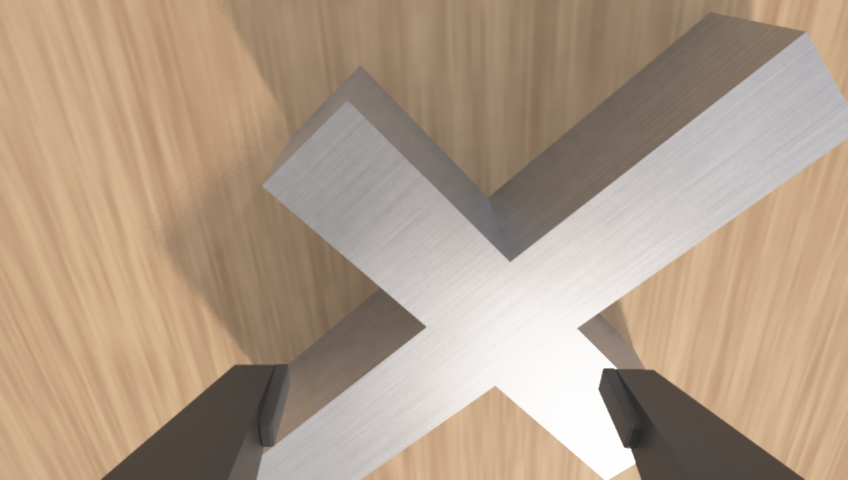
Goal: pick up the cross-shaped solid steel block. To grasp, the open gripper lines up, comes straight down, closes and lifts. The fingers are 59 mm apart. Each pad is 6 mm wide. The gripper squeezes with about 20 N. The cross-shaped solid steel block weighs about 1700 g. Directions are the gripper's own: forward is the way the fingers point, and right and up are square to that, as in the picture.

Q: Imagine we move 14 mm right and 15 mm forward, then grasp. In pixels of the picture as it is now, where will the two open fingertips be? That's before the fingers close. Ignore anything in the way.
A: [370, 327] and [642, 331]

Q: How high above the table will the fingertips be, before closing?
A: 40 mm

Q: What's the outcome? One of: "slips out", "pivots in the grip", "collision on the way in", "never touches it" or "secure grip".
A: never touches it

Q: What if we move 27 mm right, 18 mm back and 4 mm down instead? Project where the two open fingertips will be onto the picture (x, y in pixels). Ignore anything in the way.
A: [435, 471] and [784, 472]

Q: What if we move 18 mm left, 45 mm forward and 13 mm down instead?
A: [254, 297] and [473, 301]

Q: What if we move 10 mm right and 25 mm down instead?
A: [347, 466] and [624, 467]

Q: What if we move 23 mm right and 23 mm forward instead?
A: [411, 307] and [666, 311]

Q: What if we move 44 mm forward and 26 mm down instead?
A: [324, 340] and [533, 343]

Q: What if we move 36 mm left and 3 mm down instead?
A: [94, 382] and [410, 386]
